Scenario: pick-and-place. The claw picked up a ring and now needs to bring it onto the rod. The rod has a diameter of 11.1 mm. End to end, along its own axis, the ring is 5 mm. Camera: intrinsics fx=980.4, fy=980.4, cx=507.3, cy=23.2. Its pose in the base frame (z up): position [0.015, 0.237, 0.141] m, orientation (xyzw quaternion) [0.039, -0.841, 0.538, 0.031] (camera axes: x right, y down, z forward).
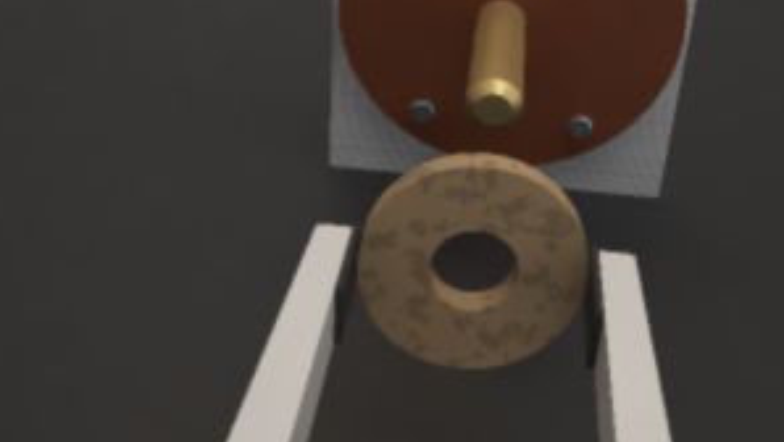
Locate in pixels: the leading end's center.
(473, 254)

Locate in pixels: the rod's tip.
(493, 109)

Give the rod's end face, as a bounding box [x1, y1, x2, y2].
[475, 93, 511, 125]

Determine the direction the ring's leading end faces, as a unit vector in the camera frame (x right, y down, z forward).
[-0.05, -0.31, 0.95]

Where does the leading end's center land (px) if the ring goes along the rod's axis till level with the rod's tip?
(487, 109)

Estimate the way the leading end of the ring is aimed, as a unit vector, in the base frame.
[0.07, -0.99, -0.13]

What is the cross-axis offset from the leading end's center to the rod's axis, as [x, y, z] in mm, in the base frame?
[-1.1, 0.0, 0.0]

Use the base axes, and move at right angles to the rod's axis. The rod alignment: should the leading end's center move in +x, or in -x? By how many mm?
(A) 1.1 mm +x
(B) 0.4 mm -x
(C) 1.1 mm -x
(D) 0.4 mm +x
C

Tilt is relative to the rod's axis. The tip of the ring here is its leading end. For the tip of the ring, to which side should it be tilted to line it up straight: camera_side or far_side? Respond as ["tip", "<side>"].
["tip", "camera_side"]

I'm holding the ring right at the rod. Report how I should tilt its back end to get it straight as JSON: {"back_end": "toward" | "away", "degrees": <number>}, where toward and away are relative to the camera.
{"back_end": "away", "degrees": 7.2}

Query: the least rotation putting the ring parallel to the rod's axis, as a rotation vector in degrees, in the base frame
[-7, 0, -4]

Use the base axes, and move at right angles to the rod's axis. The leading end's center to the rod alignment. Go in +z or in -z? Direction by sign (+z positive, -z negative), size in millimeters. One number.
0.0
